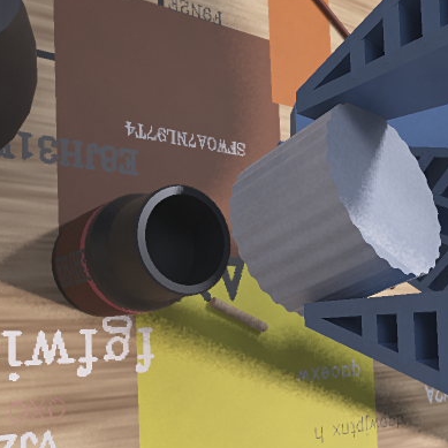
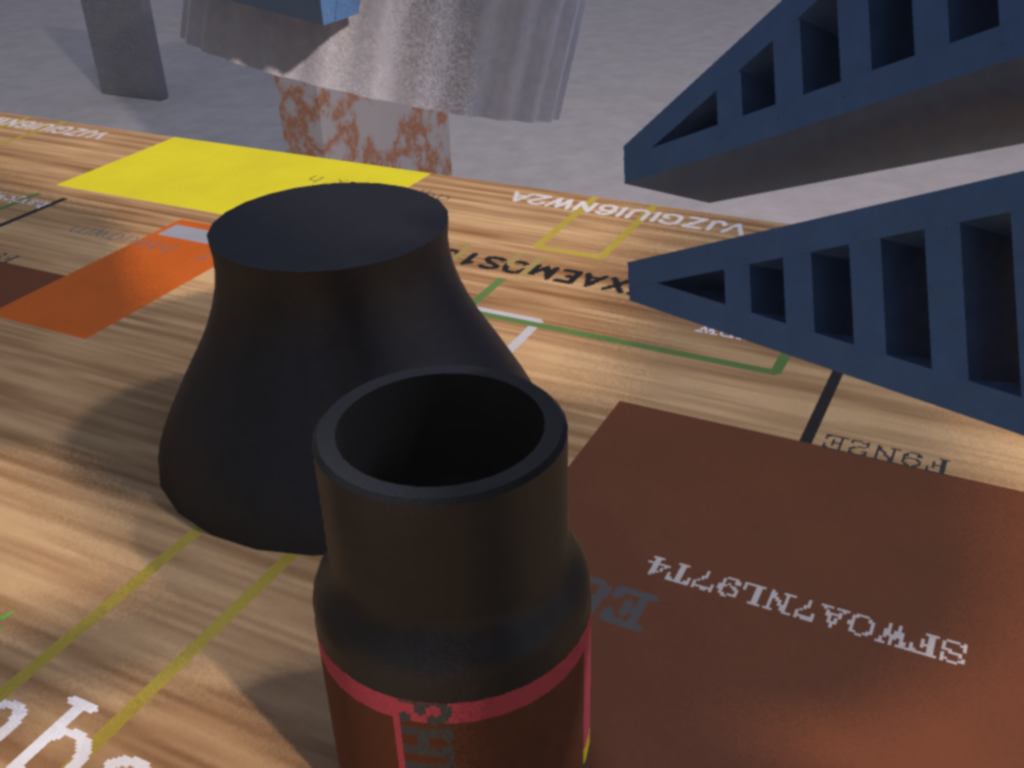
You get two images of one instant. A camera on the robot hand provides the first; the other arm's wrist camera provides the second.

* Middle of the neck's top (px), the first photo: (186, 239)
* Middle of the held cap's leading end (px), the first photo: (290, 238)
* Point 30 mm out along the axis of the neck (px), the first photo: (248, 221)
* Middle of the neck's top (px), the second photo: (440, 425)
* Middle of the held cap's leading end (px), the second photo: (376, 74)
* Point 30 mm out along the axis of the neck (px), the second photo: (422, 200)
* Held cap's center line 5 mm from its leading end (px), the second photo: (385, 23)
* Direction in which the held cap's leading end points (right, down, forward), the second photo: [-0.22, 0.91, 0.35]
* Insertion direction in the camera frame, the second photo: [0.03, 0.86, 0.50]
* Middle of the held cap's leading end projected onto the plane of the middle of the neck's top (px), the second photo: (412, 453)
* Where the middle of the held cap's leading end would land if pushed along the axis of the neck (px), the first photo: (187, 263)
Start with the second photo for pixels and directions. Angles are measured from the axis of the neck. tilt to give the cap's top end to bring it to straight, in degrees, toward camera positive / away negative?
+7°
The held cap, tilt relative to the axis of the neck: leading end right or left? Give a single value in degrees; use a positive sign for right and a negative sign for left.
-15
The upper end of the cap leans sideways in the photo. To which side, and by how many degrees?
Right, 15°
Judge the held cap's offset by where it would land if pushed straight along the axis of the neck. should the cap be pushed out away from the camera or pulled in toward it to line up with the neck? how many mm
pushed out away from the camera, 5.8 mm
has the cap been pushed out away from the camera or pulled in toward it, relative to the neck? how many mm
pulled in toward the camera, 5.8 mm
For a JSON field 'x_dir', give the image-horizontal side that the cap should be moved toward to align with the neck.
right
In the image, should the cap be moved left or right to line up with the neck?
Right
